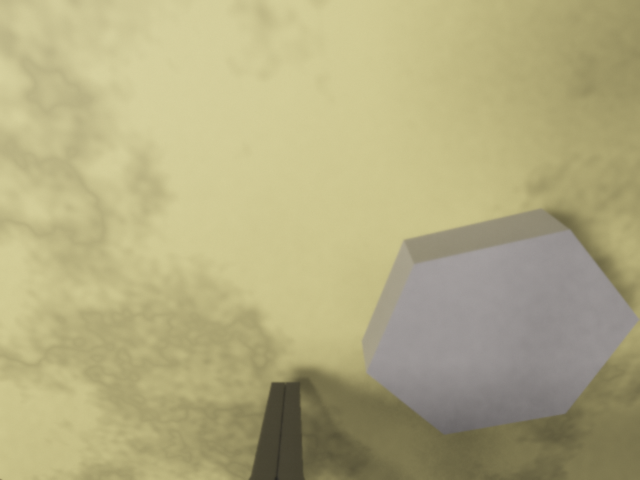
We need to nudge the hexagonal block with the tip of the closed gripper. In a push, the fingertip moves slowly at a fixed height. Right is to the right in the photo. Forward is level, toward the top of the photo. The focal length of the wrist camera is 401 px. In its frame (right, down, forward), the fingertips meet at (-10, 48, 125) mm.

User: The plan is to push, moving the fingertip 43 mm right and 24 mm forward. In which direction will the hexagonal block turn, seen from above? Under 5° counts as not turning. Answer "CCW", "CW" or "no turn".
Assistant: CW

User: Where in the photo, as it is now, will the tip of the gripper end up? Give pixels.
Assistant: (435, 335)
